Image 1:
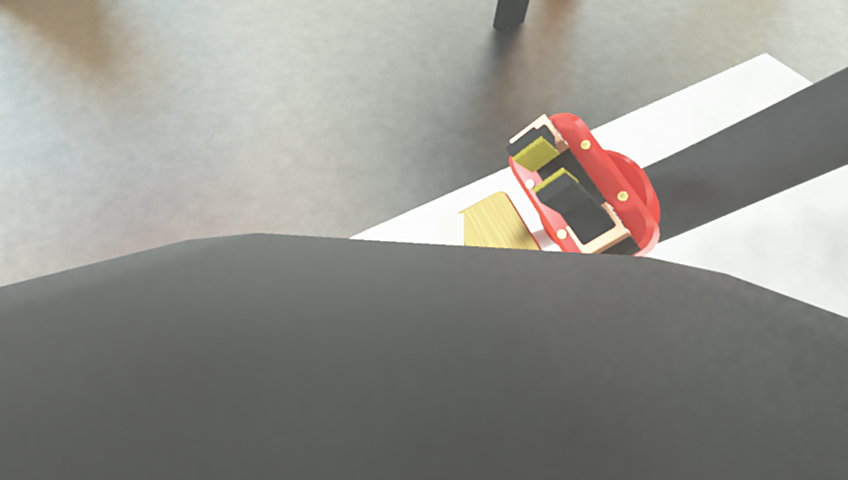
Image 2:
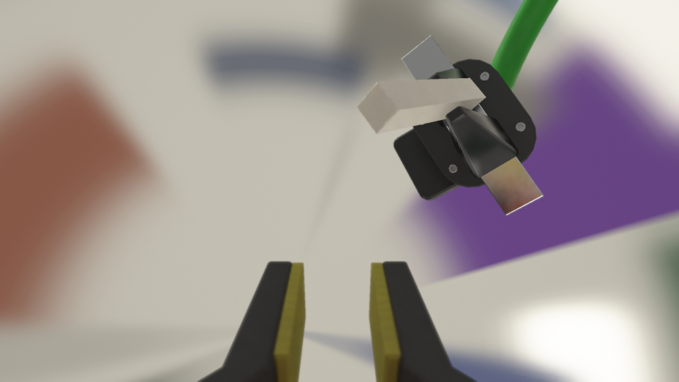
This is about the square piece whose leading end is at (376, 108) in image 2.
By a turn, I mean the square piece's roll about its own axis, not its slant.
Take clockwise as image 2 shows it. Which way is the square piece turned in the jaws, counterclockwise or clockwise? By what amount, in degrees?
counterclockwise, 4.2°

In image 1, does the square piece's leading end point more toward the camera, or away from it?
away

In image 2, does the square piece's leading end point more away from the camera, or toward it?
toward
